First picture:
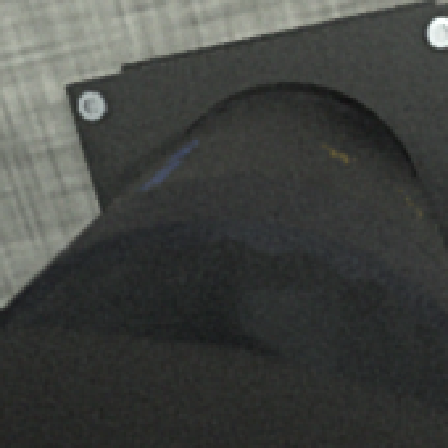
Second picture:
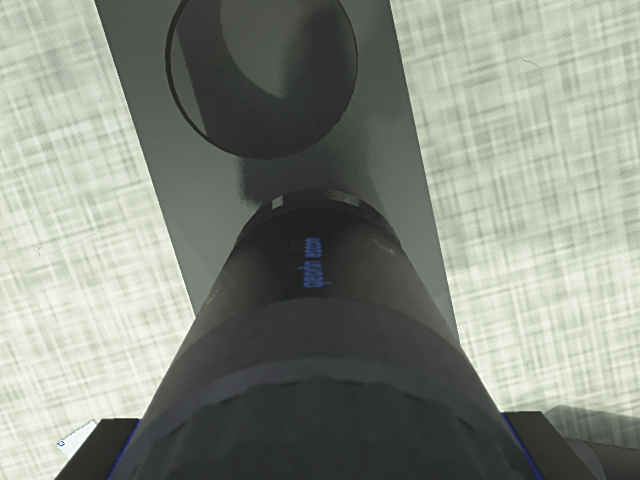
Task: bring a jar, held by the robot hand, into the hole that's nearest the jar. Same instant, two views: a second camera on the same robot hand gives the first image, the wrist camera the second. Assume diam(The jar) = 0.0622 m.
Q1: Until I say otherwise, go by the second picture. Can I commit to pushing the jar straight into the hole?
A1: Yes. It's lined up and straight, so guide it straight in.
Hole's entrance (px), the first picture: [290, 218]
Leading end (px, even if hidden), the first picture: [288, 233]
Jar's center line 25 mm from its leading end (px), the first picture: [282, 263]
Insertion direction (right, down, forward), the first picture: [0.02, -0.37, 0.93]
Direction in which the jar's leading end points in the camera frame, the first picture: [0.02, -0.37, 0.93]
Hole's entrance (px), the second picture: [317, 276]
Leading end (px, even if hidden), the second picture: [317, 289]
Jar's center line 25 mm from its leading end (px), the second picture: [317, 316]
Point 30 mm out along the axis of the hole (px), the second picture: [318, 304]
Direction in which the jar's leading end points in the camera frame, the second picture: [0.00, -0.24, 0.97]
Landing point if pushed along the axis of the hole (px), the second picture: [317, 276]
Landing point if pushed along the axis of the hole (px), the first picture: [291, 218]
